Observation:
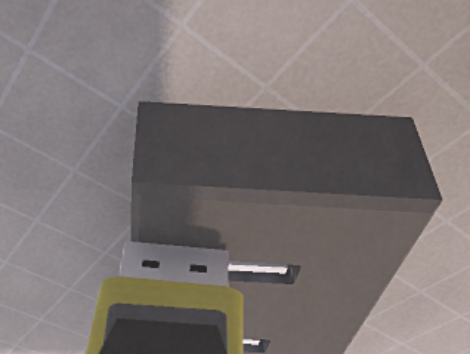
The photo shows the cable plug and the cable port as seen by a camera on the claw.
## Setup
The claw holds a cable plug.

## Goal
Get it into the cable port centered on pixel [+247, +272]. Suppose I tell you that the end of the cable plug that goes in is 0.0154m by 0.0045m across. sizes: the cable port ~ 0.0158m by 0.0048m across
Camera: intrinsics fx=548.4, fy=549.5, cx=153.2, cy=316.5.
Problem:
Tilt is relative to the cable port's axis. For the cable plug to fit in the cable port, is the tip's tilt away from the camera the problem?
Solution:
Yes

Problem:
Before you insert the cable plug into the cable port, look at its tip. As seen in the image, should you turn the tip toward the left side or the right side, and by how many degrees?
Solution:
The left side, 3 degrees

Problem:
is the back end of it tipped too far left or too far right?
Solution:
left

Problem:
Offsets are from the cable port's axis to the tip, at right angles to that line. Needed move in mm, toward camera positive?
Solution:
-5.7 mm

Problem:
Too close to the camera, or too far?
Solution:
Too close.

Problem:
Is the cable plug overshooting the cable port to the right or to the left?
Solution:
left

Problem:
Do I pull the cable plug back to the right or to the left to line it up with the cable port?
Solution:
right
